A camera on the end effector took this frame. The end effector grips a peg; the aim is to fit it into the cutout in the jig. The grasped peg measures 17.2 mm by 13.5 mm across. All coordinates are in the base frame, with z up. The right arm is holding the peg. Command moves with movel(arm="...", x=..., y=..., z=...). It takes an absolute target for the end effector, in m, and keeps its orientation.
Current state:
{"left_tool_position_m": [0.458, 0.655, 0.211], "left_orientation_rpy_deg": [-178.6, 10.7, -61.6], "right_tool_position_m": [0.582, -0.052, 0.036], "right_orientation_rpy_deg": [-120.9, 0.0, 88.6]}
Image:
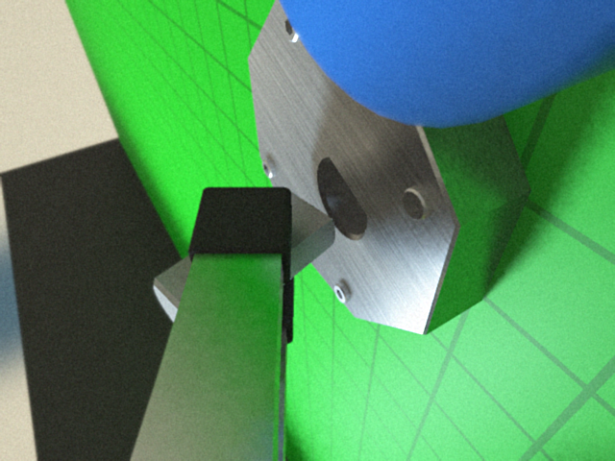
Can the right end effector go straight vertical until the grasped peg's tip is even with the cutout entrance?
movel(arm="right", x=0.582, y=-0.052, z=0.032)
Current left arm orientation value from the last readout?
[-178.6, 10.7, -61.6]
